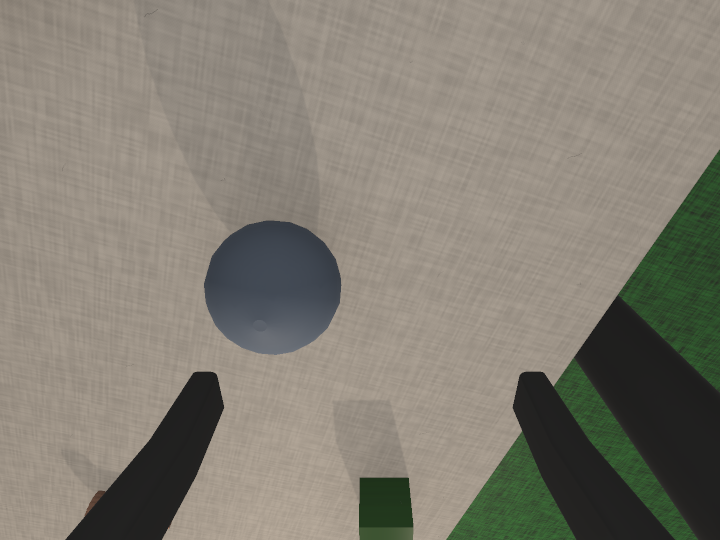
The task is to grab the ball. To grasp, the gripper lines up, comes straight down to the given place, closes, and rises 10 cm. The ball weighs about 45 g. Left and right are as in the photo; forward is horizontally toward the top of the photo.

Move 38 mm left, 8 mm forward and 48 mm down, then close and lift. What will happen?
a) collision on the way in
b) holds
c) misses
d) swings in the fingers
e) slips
b

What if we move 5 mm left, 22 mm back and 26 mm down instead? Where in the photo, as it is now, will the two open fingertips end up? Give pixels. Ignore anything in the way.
(238, 385) and (471, 385)

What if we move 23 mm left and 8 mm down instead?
(155, 372) and (433, 372)

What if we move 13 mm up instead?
(205, 426) and (531, 427)
